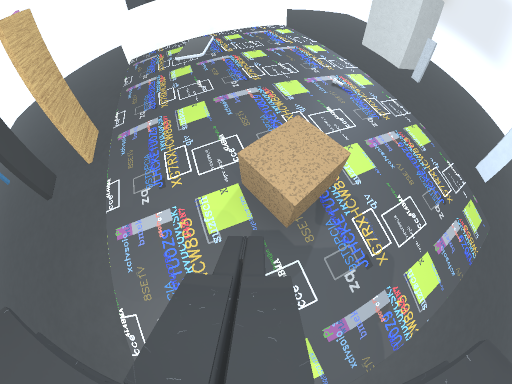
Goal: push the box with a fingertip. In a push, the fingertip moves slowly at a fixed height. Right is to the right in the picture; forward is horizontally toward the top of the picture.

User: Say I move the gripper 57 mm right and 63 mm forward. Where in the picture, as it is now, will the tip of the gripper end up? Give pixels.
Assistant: [315, 171]

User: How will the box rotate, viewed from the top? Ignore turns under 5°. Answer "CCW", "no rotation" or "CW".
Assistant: CCW

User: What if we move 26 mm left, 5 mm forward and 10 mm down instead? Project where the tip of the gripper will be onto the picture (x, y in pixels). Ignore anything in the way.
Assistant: [212, 243]

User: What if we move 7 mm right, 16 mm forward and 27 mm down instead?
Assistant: [257, 236]

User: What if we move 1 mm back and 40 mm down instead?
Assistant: [248, 259]

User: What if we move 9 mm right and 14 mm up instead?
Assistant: [258, 242]

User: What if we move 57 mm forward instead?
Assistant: [247, 177]

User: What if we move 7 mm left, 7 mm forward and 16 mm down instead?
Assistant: [238, 243]

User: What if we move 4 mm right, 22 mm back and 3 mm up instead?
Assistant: [251, 279]

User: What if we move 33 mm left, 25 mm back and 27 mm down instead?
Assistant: [206, 283]
